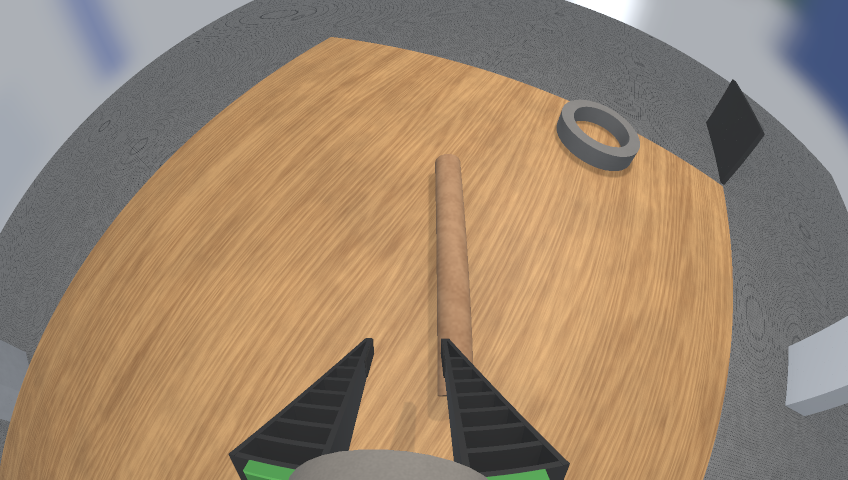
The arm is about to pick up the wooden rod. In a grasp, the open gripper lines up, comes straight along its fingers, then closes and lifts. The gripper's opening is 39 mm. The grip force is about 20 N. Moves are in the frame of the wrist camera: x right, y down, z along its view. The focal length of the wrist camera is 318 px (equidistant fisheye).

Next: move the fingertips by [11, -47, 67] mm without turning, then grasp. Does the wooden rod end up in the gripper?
No.
